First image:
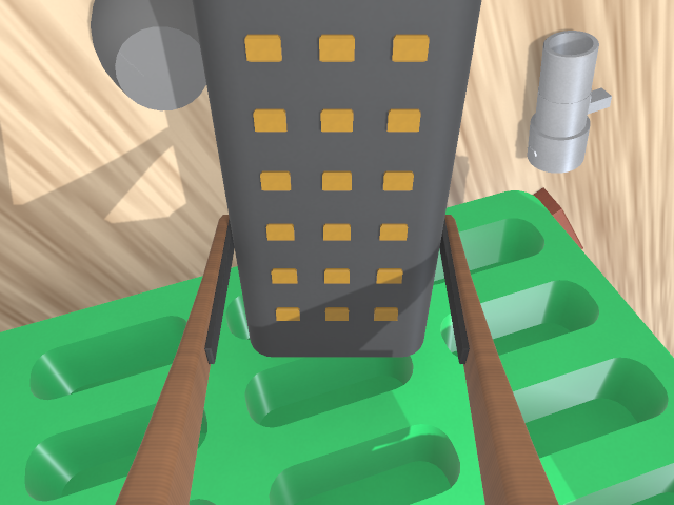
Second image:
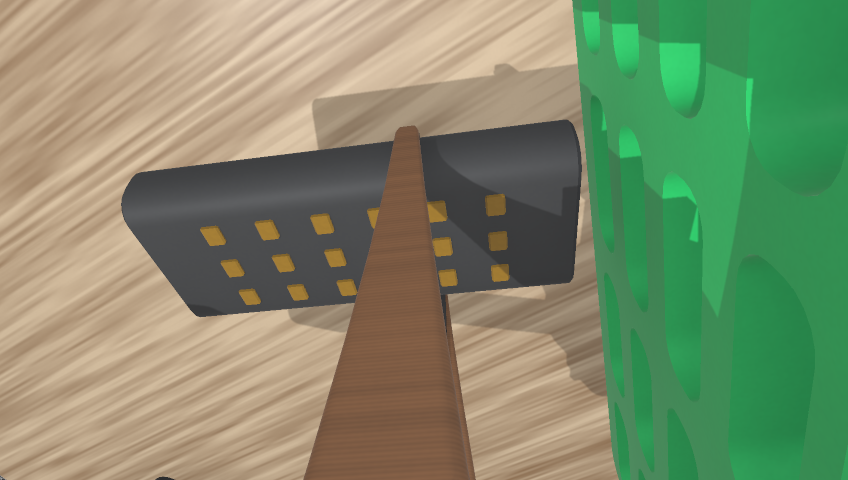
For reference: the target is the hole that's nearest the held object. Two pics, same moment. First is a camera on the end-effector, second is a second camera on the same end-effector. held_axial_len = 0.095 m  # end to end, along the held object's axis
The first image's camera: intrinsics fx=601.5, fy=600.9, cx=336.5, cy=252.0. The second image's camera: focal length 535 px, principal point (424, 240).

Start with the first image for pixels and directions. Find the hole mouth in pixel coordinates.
(329, 379)
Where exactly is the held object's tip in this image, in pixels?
(337, 332)
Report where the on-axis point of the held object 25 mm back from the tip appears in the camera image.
(337, 261)
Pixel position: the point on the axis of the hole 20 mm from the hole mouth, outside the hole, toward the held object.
(321, 332)
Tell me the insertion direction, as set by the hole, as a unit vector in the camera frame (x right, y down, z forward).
[0.08, 0.69, 0.72]
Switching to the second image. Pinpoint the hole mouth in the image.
(633, 223)
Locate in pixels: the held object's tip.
(571, 207)
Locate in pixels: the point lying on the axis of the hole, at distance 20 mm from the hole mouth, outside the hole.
(540, 239)
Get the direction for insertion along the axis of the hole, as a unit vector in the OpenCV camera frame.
[0.97, -0.17, -0.14]
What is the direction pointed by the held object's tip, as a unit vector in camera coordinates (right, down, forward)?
[0.99, -0.10, -0.10]
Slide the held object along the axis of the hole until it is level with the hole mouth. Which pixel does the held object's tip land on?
(626, 197)
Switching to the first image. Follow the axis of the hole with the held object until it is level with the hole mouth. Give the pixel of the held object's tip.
(340, 360)
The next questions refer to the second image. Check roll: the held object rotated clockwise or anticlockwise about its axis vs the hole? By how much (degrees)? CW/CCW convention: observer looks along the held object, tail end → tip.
17° clockwise
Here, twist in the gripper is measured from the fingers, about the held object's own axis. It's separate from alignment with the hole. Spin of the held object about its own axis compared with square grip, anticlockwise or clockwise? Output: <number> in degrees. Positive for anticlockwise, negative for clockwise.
0
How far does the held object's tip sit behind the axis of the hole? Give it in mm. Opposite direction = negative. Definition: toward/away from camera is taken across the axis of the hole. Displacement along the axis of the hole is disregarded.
1.8
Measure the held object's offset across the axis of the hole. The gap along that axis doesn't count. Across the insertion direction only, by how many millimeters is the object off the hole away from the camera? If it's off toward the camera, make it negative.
+1.8 mm
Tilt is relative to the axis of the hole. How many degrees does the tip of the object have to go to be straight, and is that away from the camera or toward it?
2°, toward the camera
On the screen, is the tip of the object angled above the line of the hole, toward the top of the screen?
No
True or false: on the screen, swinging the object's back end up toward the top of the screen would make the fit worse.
True
